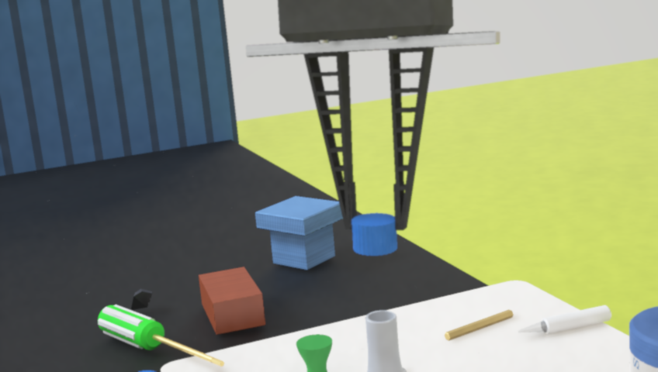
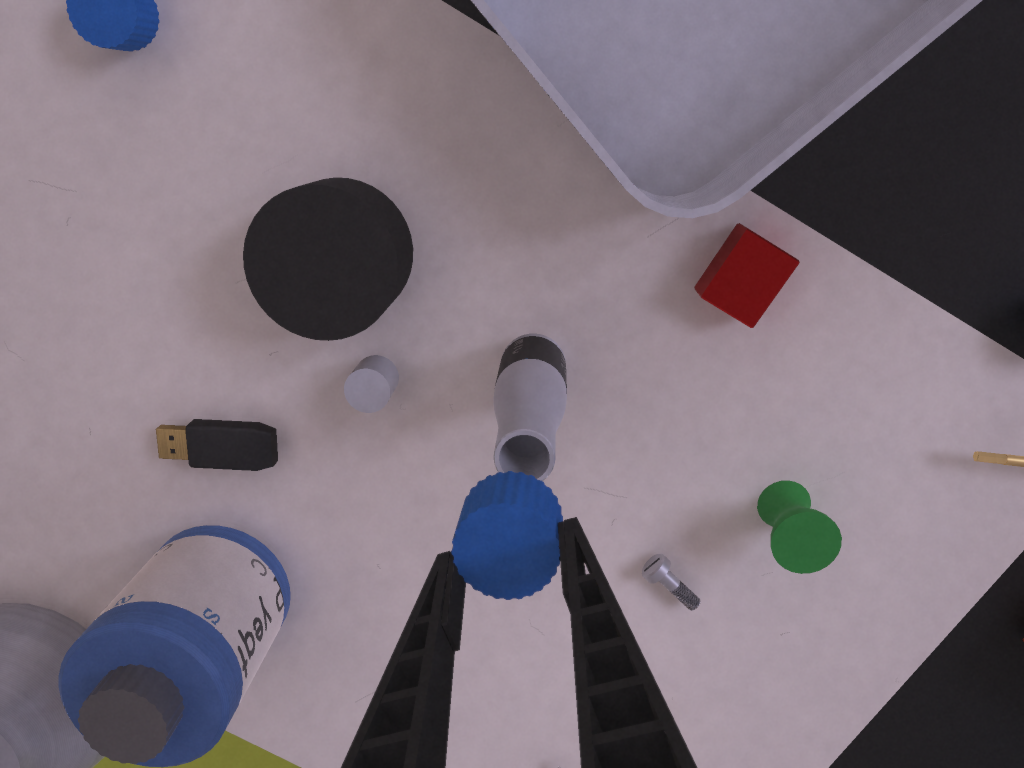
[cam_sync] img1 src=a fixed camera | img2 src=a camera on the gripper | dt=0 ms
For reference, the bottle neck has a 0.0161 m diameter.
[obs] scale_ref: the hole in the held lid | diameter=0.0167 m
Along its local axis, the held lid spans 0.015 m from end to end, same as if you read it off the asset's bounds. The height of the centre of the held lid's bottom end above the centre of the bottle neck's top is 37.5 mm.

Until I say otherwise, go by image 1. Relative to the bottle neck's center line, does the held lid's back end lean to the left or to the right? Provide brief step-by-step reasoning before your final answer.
Leading end at (375, 248)
10 mm back along its center line: (374, 229)
If it were straight, that would be at (373, 229)
The difference has a component of 0.6 px to the right
At about 2.02 px/mm, that's 0.6 / 2.02 = 0.3 mm
Its back end leans asin(0.3 / 10) = 2° that way, so its leading end points to the left
Answer: right
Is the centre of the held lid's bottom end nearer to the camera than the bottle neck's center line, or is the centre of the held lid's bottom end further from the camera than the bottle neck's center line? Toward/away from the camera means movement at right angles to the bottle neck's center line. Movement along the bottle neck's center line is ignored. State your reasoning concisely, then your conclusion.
Image 1: leading end at (375, 248), bottle neck at (380, 316)
Image 2: leading end at (512, 517), bottle neck at (524, 458)
Let g be the gap along the axis, d the offset away from image 1's camera, and s the offset to the right in image 1
s ≈ -0.2 mm
In image 1 it looks 33.6 mm out along the axis: 0.92 g + 0.39 d = 33.6
In image 2 it looks -1.4 mm across the axis (right is positive): 0.66 d - 0.75 s = -1.4
Solving: g = 37.5 mm, d = -2.3 mm
Answer: nearer
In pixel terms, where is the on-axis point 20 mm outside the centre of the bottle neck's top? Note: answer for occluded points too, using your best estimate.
(378, 279)
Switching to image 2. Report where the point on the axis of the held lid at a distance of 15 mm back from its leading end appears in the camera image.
(506, 552)
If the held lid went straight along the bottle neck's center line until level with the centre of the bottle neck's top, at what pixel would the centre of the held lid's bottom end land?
(519, 451)
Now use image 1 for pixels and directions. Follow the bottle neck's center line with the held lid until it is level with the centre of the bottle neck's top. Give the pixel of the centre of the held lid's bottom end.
(380, 318)
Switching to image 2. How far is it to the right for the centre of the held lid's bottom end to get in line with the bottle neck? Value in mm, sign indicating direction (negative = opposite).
1.4
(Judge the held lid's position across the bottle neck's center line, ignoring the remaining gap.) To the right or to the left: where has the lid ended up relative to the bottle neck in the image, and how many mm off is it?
To the left, 1.4 mm
